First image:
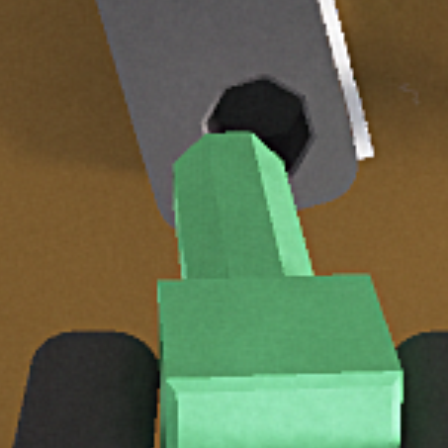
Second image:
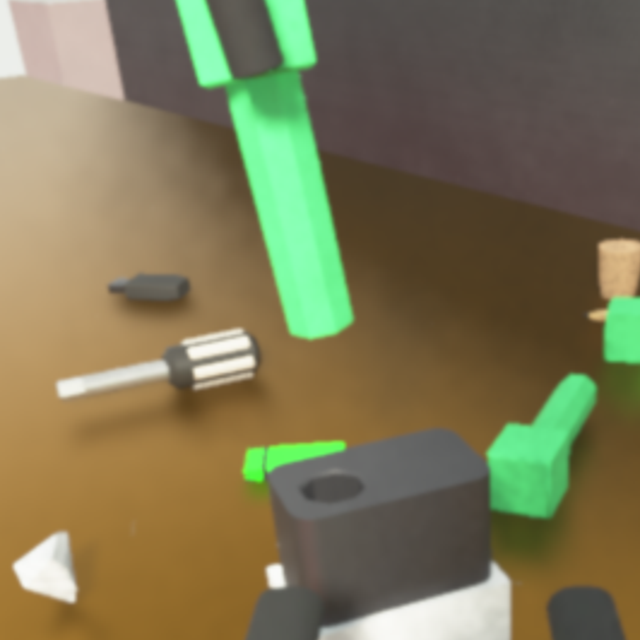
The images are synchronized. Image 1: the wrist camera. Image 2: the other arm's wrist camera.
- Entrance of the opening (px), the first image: [258, 130]
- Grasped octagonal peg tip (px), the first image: [228, 184]
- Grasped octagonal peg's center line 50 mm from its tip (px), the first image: [259, 349]
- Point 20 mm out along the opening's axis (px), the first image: [257, 160]
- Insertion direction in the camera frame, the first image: [0.00, -0.27, 0.96]
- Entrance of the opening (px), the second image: [332, 486]
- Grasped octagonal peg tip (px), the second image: [321, 321]
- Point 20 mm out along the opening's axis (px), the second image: [324, 412]
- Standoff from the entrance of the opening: 40.8 mm
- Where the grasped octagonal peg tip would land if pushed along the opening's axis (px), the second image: [338, 478]
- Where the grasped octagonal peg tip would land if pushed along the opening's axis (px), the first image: [234, 120]
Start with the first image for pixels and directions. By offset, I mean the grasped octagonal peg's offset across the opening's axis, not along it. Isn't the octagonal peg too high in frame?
Yes
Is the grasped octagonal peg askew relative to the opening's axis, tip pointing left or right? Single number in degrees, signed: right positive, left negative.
-5
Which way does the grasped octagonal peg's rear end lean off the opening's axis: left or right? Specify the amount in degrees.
Right, 5°
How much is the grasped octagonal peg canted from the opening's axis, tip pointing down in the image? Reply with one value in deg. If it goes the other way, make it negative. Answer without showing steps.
-7
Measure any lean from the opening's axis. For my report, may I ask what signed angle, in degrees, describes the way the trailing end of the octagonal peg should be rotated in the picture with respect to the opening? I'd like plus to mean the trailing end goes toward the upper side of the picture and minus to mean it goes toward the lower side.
+7°
